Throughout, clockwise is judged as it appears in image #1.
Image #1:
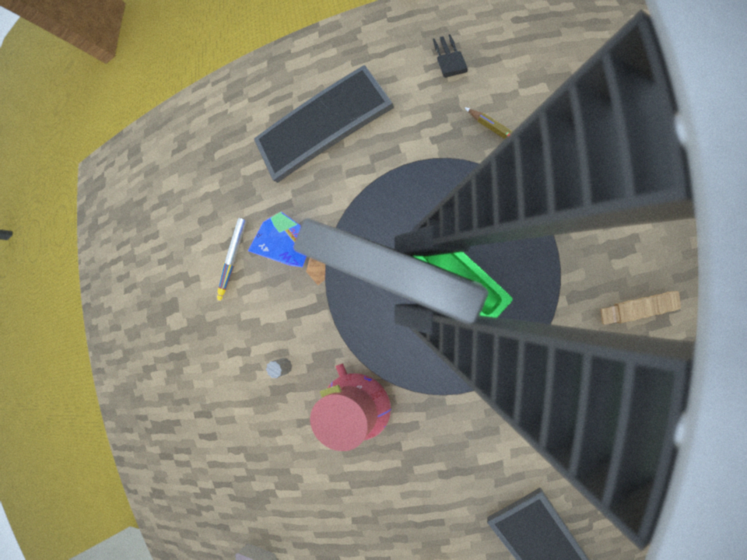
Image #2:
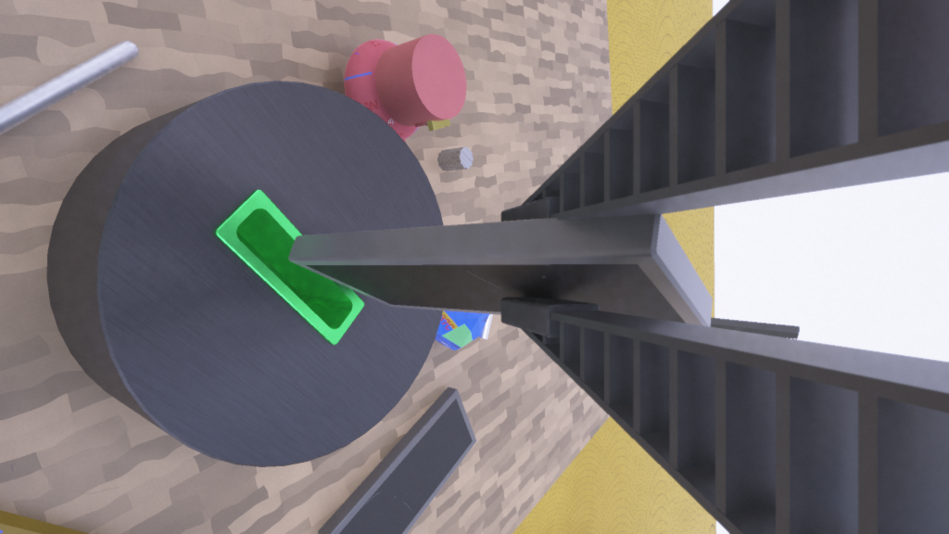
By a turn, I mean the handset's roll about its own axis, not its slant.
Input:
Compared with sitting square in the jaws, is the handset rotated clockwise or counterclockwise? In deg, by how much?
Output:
22° clockwise
